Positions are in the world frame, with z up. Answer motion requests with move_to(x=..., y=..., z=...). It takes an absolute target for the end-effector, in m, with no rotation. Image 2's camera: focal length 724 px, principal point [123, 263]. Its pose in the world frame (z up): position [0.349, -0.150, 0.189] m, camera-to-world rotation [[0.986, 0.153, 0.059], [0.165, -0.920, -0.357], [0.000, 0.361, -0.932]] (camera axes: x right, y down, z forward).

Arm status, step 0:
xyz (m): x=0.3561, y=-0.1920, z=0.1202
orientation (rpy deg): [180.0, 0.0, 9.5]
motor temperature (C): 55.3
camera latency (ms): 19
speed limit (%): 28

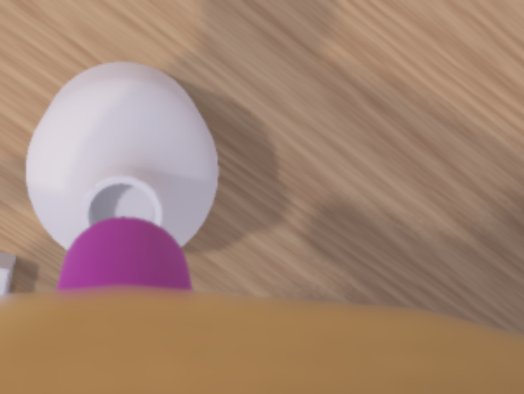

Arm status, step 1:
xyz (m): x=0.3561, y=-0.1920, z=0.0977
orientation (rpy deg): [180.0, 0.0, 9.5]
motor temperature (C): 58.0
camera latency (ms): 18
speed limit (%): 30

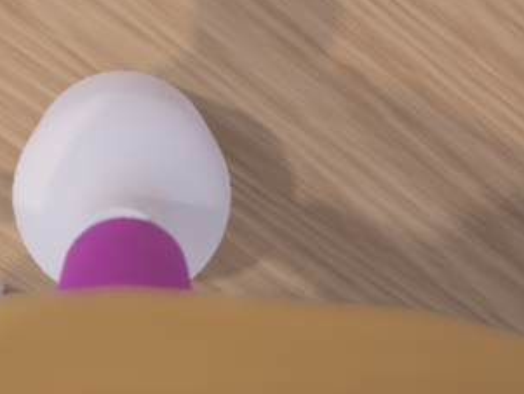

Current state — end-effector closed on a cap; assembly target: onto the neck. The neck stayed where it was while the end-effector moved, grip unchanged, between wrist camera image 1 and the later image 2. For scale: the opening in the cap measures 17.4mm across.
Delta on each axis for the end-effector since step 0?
x=0.0000, y=0.0000, z=-0.0225
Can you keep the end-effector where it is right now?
move_to(x=0.3561, y=-0.1920, z=0.0977)
